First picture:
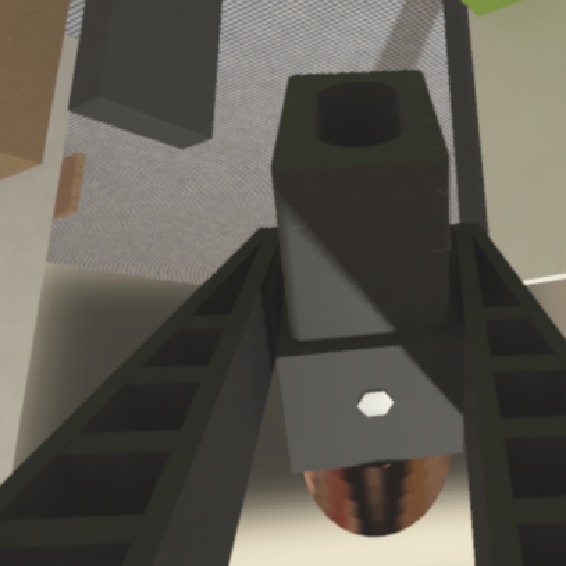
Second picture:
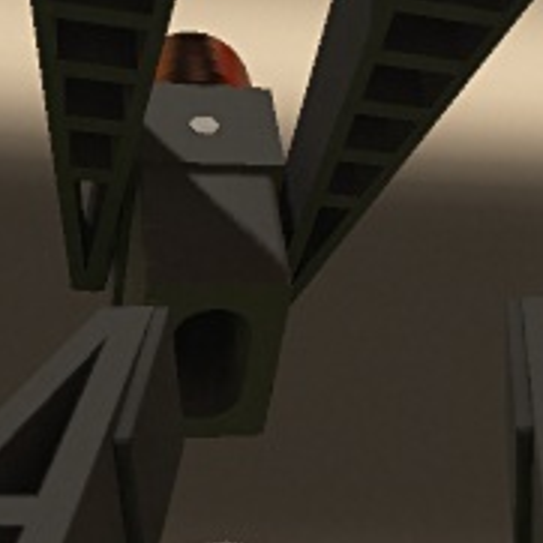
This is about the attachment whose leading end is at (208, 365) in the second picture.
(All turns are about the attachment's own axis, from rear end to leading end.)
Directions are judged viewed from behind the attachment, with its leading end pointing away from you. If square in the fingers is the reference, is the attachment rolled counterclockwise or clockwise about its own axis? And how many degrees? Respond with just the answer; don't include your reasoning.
clockwise, 6 deg
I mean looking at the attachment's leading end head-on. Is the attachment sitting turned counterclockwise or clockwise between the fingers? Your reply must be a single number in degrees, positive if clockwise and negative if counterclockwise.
-6
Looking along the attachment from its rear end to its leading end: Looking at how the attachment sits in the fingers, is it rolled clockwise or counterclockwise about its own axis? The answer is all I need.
clockwise
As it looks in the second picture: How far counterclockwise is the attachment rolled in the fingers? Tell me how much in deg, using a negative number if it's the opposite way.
6
